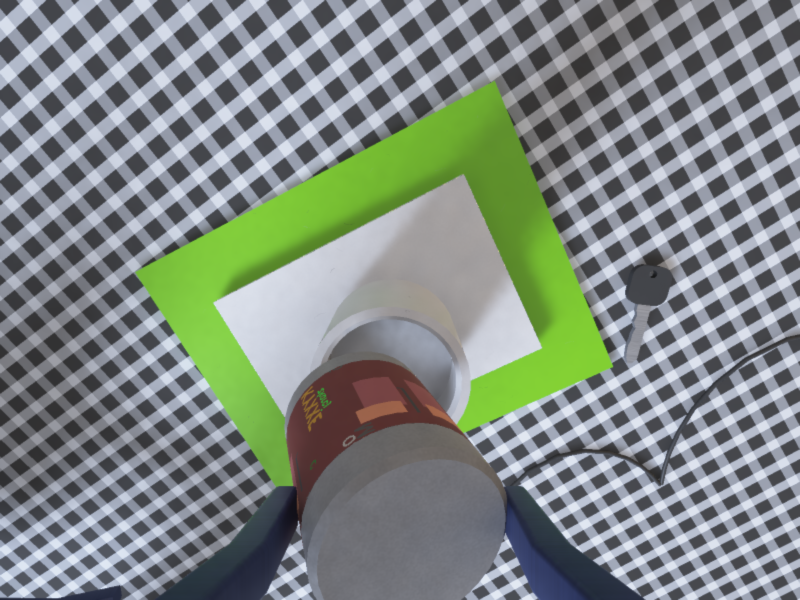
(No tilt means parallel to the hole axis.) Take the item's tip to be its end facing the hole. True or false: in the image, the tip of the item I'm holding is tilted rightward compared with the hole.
False

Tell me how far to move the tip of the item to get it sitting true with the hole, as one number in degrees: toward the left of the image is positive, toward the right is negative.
-18°

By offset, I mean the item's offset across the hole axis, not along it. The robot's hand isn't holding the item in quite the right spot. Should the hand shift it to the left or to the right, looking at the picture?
It should shift it to the right.

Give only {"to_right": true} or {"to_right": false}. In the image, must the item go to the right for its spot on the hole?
{"to_right": true}

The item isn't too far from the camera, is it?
Yes, it is.

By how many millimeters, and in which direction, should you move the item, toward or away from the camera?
6.6 mm toward the camera
